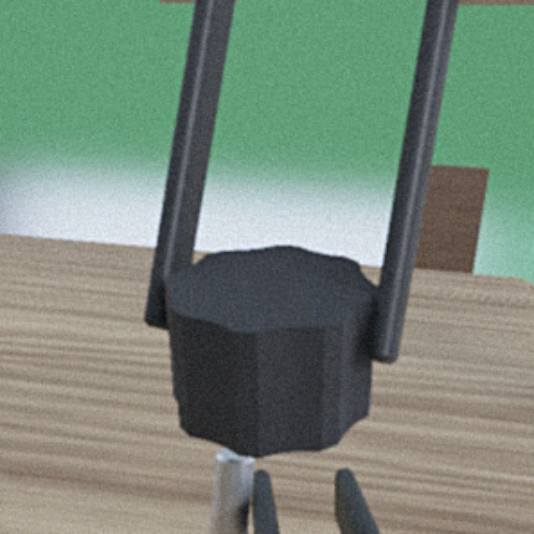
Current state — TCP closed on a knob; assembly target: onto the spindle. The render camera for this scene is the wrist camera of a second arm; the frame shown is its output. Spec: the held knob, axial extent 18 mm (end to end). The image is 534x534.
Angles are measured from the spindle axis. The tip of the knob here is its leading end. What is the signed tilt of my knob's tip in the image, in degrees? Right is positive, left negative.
5°

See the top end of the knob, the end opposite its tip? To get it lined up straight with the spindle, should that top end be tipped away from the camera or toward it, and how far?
Away from the camera, 16 degrees.

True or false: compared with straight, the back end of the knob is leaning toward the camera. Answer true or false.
true

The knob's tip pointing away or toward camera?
away

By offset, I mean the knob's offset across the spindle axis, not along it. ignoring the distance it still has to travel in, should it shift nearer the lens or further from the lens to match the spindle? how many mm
further from the lens, 4.9 mm

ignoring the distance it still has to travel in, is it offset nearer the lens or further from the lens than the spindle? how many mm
nearer the lens, 4.9 mm

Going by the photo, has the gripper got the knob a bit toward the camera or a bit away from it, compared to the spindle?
A bit toward the camera, 4.9 mm.

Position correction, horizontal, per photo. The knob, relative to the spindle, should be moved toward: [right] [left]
Left

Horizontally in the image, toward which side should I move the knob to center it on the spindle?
The left.

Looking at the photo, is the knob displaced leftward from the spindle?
No
